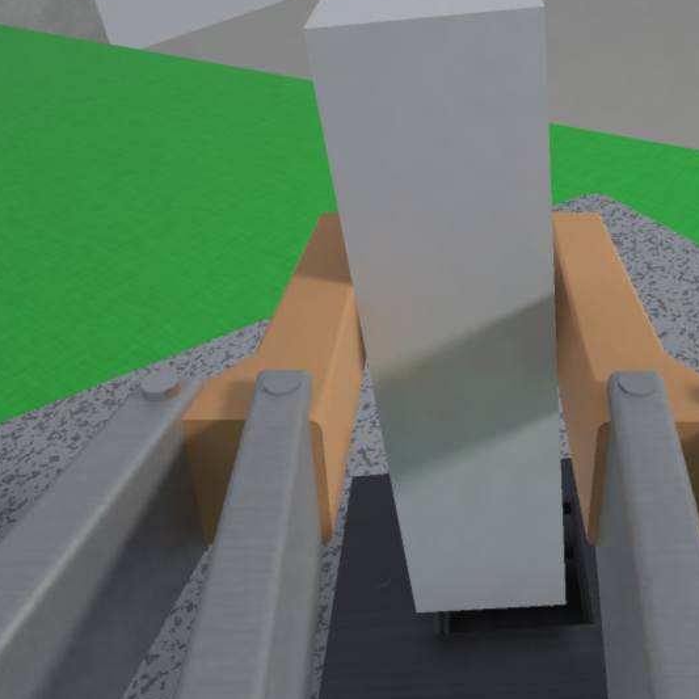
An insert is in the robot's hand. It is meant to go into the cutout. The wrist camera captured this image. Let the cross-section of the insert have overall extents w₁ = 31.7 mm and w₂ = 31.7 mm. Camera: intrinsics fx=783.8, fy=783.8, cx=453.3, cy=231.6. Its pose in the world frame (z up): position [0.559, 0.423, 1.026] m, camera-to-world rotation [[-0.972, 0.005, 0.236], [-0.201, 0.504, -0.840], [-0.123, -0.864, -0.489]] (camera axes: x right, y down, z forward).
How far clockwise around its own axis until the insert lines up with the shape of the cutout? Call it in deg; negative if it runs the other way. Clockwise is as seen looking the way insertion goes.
0
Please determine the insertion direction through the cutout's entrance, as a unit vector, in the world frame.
[0.00, 0.00, -1.00]
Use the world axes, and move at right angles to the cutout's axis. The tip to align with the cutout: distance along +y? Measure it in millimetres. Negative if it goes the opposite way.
-1.8
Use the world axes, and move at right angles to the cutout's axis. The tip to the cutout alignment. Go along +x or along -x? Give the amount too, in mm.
3.9 mm -x
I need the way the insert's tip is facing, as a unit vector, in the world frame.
[0.03, -0.01, -1.00]
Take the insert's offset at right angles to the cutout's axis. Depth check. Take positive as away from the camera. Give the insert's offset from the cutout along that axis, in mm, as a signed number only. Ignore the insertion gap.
-0.7
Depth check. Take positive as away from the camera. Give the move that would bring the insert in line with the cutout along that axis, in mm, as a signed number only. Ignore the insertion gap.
+0.7
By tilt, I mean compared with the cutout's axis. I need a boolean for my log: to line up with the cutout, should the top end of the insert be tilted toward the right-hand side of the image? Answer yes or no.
no
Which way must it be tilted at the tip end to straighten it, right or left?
right
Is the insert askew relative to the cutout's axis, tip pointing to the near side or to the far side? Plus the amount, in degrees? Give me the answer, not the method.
1° to the far side
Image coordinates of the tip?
(488, 544)
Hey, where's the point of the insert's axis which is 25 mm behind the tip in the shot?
(479, 468)
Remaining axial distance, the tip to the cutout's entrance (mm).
7.3 mm
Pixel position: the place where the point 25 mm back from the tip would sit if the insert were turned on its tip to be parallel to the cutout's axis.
(476, 466)
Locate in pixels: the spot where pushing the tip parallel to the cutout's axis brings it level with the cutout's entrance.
(491, 565)
